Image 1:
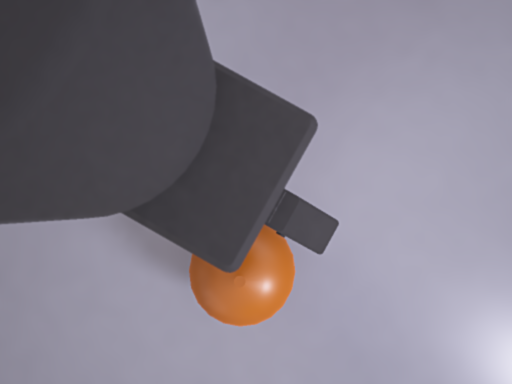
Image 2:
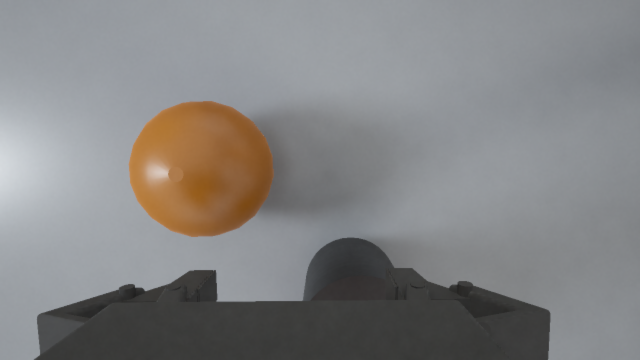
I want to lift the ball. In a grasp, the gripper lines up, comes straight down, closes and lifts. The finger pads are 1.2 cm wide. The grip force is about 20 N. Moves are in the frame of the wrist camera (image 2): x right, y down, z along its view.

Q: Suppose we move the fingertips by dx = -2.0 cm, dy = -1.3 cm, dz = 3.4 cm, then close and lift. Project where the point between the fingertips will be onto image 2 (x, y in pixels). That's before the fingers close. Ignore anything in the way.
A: (265, 236)

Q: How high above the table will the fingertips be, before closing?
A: 4.1 cm

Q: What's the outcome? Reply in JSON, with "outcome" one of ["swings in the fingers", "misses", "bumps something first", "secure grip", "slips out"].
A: {"outcome": "bumps something first"}

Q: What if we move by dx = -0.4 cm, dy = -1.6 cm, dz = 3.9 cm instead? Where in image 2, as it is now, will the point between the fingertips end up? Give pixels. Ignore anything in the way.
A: (297, 229)

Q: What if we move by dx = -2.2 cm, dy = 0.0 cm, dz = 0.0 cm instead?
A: (244, 284)

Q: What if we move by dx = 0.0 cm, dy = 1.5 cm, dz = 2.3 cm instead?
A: (303, 300)

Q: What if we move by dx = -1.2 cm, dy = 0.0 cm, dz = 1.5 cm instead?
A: (274, 273)
